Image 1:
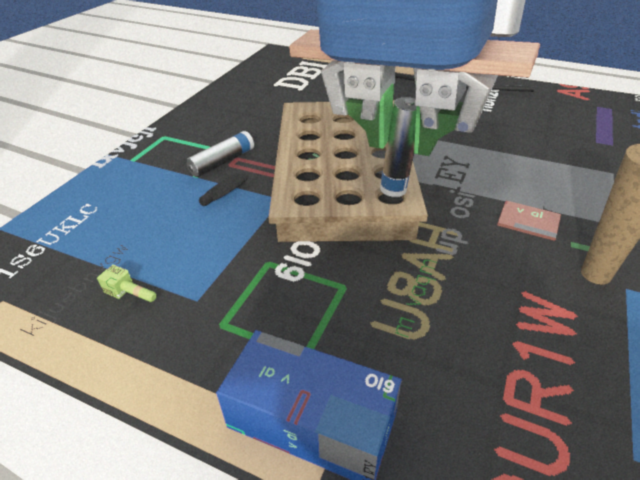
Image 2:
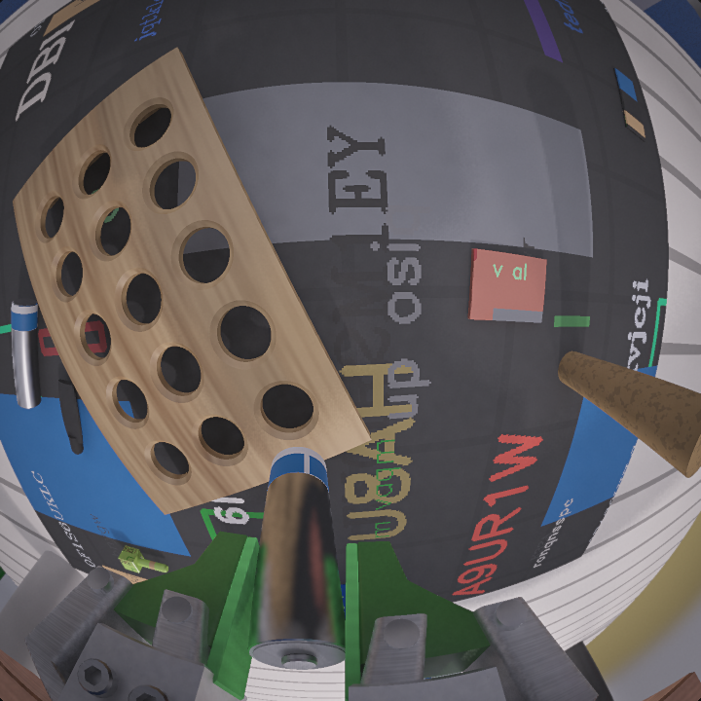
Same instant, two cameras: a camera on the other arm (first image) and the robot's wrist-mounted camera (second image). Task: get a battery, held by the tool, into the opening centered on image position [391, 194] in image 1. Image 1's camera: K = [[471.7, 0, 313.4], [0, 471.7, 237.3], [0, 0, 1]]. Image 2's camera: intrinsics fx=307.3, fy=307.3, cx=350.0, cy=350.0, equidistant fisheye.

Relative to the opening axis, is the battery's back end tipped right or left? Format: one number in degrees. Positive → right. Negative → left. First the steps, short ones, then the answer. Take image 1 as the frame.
Tip at [393, 189]
50 mm back along its center line: [409, 103]
If it were straight, that would be at [401, 102]
The difference has a component of 7.4 px right
At about 2.14 px/mm, that's 7.4 / 2.14 = 3.5 mm
Its back end leans asin(3.5 / 50) = 4° that way, so its tip points left
Answer: 4
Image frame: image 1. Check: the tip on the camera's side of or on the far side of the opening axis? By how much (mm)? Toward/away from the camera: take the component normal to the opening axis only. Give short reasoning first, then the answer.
Image 1: tip at [393, 189], opening at [391, 194]
Image 2: tip at [298, 468], opening at [285, 411]
Let g be the gap along the axis, d the offset away from image 1's camera, and s the offset to the right in image 1
s ≈ 0.8 mm
In image 1 it looks 3.1 mm out along the axis: 0.81 g + 0.59 d = 3.1
In image 2 it looks 13.5 mm out along the axis: 0.46 g - 0.72 d - 0.52 s = 13.5
Solving: g = 12.2 mm, d = -11.5 mm
Answer: 11.5 mm to the camera's side
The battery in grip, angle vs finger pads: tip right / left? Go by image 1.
Left
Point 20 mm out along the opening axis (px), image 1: [394, 165]
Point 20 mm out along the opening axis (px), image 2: [274, 450]
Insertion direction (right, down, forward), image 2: [-0.06, -0.25, 0.97]
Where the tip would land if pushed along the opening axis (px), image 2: [302, 444]
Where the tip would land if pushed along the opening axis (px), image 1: [391, 206]
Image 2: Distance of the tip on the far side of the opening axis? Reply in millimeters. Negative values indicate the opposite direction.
9.5
